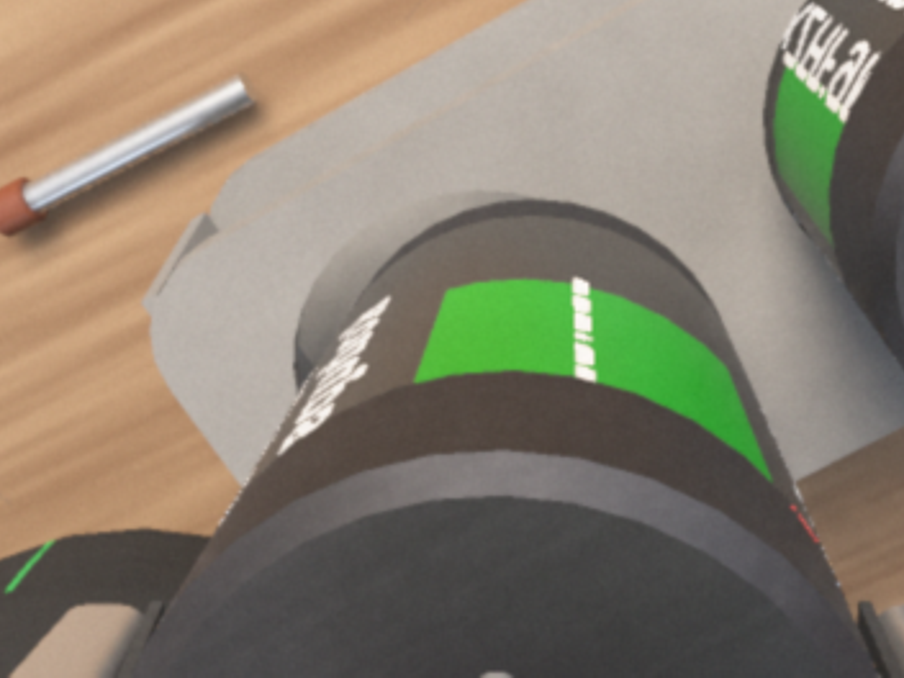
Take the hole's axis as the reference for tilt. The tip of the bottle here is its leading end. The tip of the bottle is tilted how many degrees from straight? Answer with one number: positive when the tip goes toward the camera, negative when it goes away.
-10°

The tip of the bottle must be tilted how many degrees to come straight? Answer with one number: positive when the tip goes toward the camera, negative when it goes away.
+10°

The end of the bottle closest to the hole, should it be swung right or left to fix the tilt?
It should be swung left.

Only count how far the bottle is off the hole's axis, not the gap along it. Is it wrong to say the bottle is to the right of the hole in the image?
No

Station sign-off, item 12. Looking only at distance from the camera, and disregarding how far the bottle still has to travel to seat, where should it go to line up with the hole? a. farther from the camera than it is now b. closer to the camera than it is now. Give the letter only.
a

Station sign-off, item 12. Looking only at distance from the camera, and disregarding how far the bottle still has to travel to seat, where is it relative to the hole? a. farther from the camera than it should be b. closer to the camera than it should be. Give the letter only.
b

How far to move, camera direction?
3.9 mm away from the camera.
